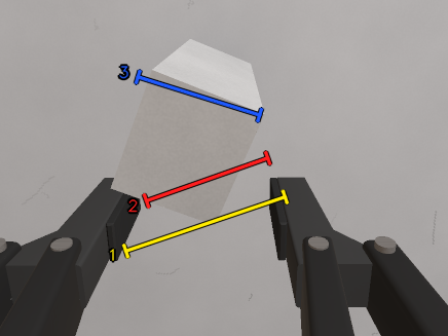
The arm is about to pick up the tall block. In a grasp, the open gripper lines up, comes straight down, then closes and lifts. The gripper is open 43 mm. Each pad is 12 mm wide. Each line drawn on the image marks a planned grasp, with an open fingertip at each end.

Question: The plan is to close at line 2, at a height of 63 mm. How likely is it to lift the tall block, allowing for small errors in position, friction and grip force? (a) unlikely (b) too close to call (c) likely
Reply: a
